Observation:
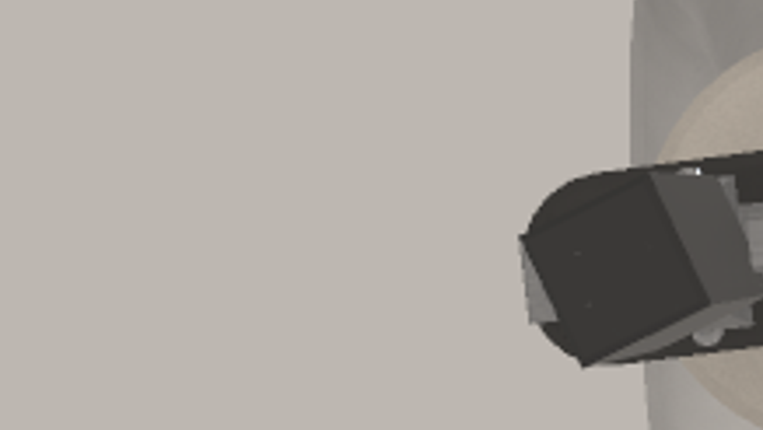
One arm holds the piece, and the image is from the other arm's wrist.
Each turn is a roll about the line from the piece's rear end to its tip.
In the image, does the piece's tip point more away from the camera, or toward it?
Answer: Toward
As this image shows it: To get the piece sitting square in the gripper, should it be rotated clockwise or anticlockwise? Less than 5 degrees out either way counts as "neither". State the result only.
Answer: Clockwise
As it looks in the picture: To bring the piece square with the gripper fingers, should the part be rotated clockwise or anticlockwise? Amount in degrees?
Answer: Clockwise, 18 degrees
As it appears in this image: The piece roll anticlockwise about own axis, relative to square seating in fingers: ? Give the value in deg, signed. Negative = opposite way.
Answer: 18
